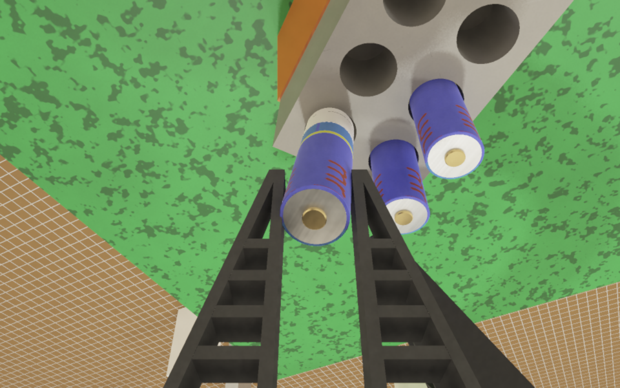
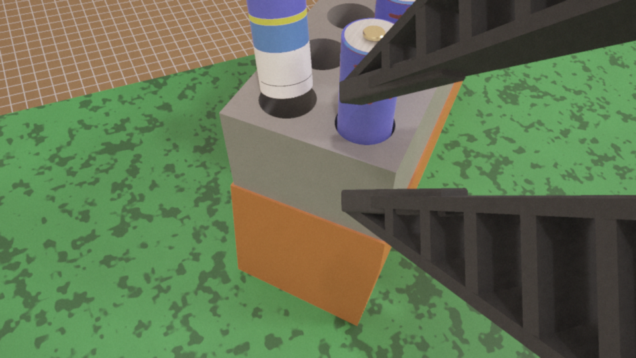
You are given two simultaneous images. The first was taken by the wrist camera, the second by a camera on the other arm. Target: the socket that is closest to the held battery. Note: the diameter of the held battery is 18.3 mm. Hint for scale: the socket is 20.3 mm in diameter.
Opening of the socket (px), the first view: [330, 132]
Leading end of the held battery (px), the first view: [329, 130]
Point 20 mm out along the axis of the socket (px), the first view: [330, 163]
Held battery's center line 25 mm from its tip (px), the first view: [325, 156]
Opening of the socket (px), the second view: [287, 98]
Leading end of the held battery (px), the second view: [286, 86]
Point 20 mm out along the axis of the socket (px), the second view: [284, 50]
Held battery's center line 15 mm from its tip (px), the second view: [281, 45]
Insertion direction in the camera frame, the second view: [-0.01, 0.64, 0.77]
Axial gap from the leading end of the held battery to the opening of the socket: 3.0 mm
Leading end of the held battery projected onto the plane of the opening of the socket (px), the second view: [287, 93]
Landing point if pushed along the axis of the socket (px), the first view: [329, 126]
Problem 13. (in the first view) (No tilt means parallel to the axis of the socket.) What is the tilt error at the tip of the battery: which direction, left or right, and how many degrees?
Right, 3°
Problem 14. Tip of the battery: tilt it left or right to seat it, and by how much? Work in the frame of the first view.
Left by 3°
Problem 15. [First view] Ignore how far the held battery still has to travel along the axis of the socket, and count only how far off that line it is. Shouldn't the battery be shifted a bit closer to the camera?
No
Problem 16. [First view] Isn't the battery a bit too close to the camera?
Yes
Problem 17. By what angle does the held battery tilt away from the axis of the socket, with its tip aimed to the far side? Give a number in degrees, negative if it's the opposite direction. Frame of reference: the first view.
12
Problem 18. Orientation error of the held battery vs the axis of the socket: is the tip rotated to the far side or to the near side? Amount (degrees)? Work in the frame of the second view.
12 deg to the near side
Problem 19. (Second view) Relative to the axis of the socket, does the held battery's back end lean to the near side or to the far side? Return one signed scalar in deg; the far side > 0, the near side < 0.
12
